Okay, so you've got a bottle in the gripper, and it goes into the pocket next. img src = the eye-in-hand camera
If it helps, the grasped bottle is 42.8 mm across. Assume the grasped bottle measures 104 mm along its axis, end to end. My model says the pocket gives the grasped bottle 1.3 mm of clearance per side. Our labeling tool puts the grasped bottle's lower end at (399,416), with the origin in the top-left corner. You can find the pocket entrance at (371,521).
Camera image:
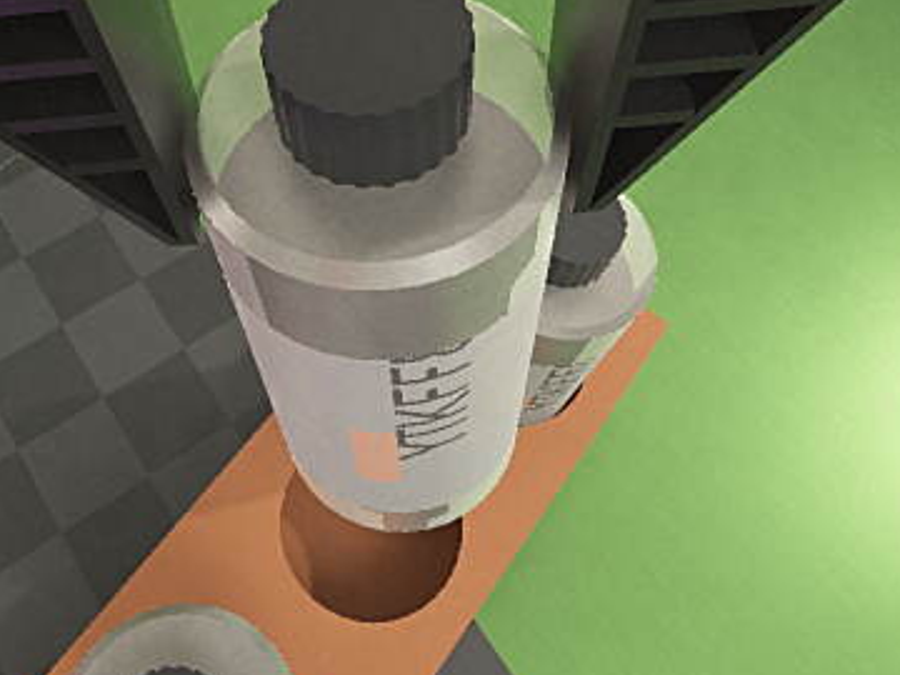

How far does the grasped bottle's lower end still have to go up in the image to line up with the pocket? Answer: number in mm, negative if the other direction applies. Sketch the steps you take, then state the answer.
Lower end at (399,416), pocket at (371,521)
Gap along the axis ≈ 70.5 mm
Pushed straight in, it lands at (371,497)
Its miss has a component of 24.7 px up in the image
Scale that way ≈ 4.19 px/mm
Offset = 24.7 / 4.19 = 5.9 mm
=> -5.9
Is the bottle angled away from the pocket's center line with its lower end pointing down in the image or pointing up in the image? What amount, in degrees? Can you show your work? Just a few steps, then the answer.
Lower end at (399,416)
50 mm back along its center line: (388,289)
If it were straight, that would be at (434,315)
The difference has a component of 26.8 px up in the image
At about 6.5 px/mm, that's 26.8 / 6.5 = 4.1 mm
Its rear end leans asin(4.1 / 50) = 5° that way, so its lower end points down in the image
=> down, 5 degrees
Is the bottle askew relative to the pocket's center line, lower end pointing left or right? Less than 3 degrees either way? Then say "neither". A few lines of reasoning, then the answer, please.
Lower end at (399,416)
50 mm back along its center line: (388,289)
If it were straight, that would be at (434,315)
The difference has a component of 44.4 px left
At about 6.94 px/mm, that's 44.4 / 6.94 = 6.4 mm
Its rear end leans asin(6.4 / 50) = 7° that way, so its lower end points right
=> right
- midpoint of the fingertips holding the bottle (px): (377,166)
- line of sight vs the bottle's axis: 21 degrees
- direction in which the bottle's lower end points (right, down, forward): [0.10, 0.58, 0.81]
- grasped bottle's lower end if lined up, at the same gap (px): (399,448)
